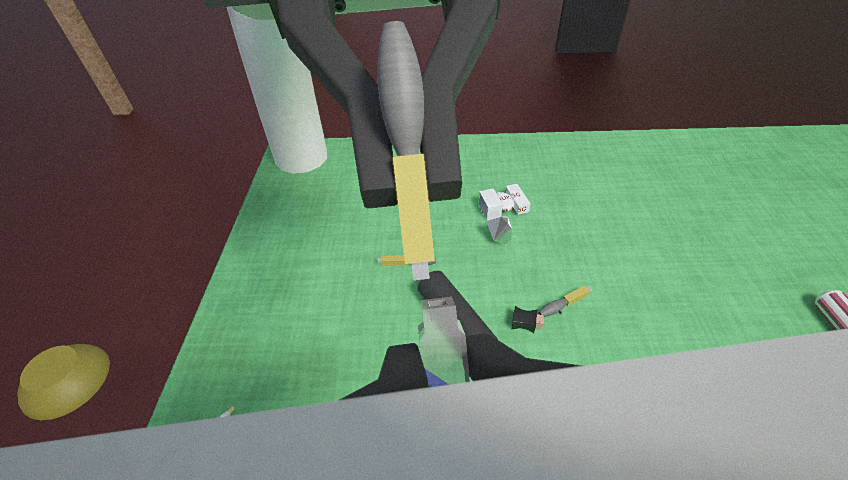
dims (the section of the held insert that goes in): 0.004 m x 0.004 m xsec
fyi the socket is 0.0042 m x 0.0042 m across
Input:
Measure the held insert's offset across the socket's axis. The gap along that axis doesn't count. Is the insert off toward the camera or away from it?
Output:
away
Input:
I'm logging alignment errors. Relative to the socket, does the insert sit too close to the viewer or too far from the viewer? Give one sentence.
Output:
It sits too far from the viewer.
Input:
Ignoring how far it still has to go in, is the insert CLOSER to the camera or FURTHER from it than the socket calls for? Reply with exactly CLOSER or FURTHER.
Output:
FURTHER
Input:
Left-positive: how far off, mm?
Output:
3.5 mm
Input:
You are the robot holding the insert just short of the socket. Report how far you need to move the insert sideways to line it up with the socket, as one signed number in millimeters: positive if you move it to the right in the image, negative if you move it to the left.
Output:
+3.5 mm
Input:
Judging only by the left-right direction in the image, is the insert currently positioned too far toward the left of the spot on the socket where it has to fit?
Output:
Yes
